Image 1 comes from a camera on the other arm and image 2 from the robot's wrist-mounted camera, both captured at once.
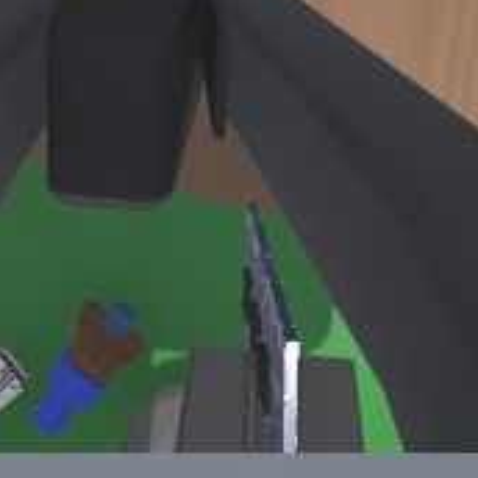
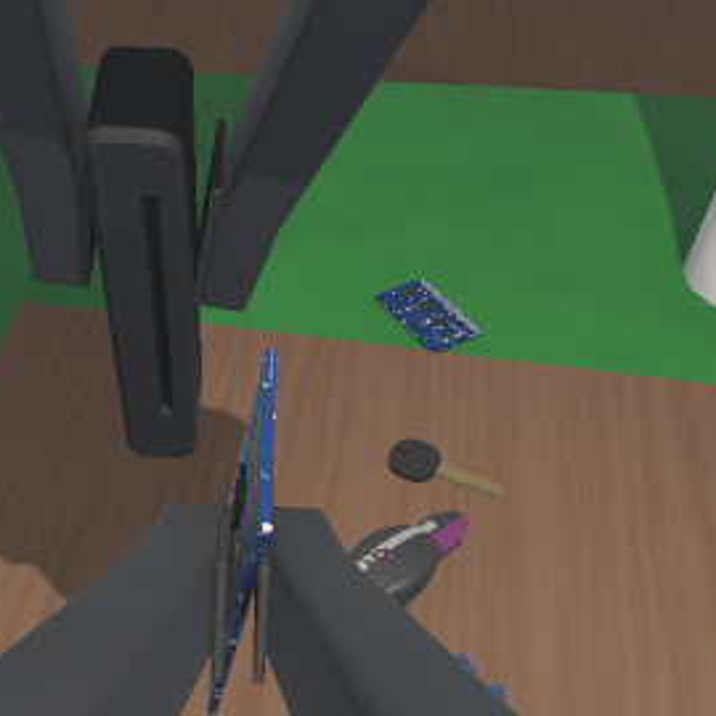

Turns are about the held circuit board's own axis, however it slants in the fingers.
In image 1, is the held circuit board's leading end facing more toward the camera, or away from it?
Toward
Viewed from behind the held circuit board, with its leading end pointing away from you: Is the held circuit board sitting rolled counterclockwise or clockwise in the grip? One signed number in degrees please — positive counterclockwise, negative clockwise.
-7
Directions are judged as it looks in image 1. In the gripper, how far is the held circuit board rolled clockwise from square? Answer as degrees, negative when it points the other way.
-7
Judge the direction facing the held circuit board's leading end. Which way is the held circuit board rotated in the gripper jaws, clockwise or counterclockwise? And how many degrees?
7 deg counterclockwise
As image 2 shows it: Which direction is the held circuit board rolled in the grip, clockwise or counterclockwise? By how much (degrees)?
7 deg clockwise
